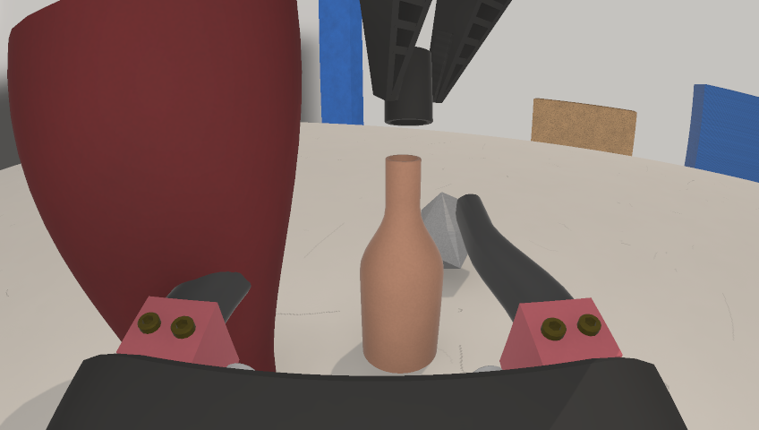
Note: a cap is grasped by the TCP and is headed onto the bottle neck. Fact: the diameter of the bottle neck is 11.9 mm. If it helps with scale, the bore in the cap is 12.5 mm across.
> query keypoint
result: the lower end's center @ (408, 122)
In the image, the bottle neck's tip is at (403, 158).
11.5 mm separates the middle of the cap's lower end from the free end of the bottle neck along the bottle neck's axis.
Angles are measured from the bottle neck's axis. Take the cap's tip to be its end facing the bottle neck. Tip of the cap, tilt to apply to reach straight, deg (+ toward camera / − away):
-16°
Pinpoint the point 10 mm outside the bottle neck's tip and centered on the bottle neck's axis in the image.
(403, 127)
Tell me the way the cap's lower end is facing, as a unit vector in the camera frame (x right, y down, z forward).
[0.00, 1.00, 0.08]
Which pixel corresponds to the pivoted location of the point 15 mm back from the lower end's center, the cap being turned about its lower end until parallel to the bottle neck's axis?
(408, 76)
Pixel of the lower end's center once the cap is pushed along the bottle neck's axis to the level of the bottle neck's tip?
(408, 156)
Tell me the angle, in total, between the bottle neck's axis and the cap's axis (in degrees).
16°
